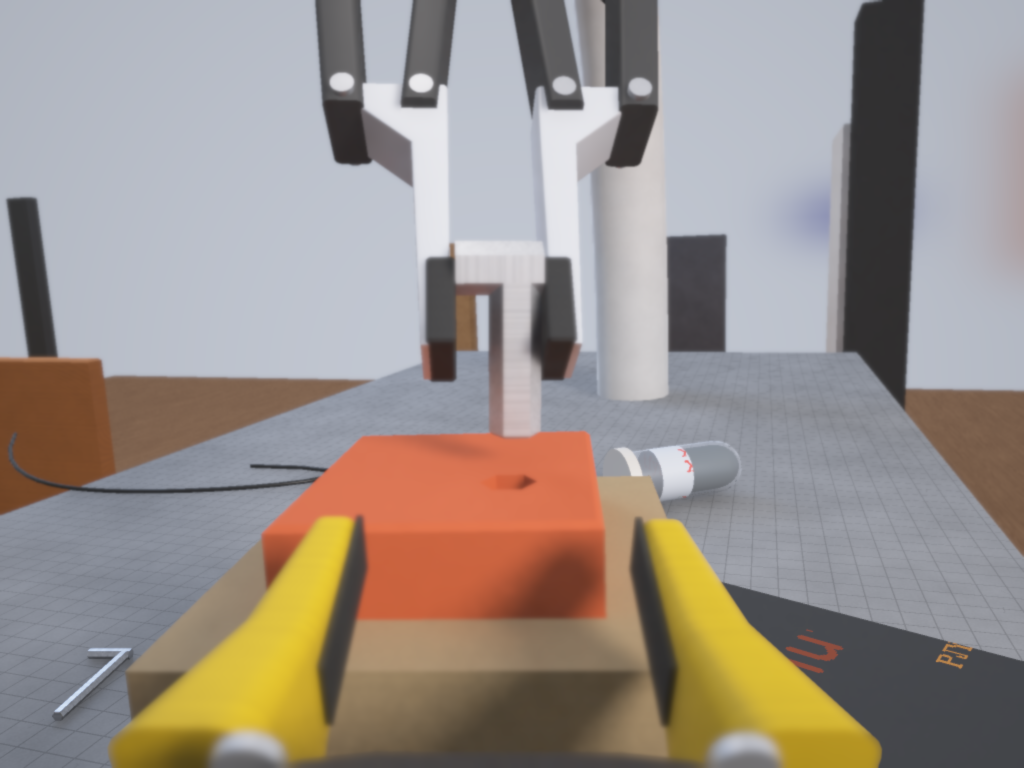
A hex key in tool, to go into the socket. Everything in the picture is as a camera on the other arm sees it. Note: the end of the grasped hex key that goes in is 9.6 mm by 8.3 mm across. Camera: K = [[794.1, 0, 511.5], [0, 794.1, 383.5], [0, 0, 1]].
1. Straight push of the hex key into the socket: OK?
No. Tilt the hex key's top 2 degrees to the left, pivoting on its bottom. Twist it 8 degrees clockwise, as seen from its top. Move the hex key 1.5 mm to the left and 9.9 mm nearer to the camera. Then slide it straight in.

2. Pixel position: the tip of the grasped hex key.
(514, 434)

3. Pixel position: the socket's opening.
(508, 482)

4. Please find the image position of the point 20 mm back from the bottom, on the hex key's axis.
(515, 326)

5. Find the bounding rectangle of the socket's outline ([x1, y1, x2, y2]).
[481, 474, 535, 489]

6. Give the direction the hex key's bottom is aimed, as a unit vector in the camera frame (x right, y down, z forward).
[0.00, 0.98, 0.17]

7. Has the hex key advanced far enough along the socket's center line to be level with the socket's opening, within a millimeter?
No

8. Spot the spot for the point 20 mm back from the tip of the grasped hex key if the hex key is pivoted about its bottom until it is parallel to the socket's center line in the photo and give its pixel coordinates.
(510, 326)

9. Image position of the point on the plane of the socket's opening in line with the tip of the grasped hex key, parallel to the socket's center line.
(515, 466)

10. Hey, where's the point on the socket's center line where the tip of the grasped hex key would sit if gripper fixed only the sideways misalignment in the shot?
(507, 447)
